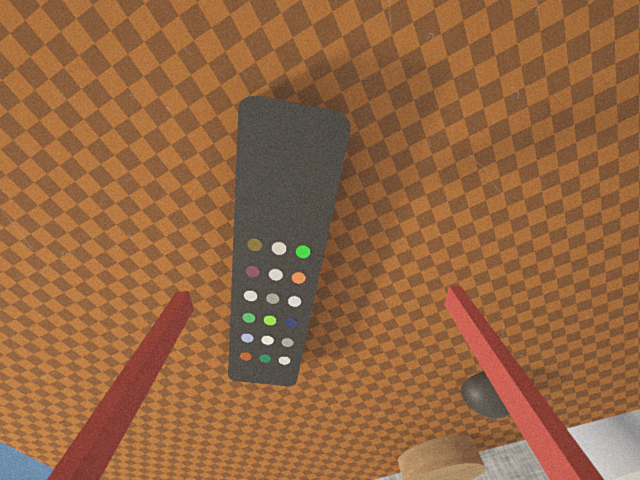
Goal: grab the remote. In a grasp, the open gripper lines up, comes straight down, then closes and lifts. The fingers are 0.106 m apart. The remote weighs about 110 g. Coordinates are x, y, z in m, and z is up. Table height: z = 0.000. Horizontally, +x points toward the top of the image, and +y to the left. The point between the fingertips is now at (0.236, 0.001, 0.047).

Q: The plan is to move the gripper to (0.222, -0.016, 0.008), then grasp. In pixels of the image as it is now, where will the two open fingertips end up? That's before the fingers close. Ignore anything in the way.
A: (253, 273) and (441, 269)

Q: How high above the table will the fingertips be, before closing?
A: 0.008 m

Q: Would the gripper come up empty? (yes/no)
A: yes
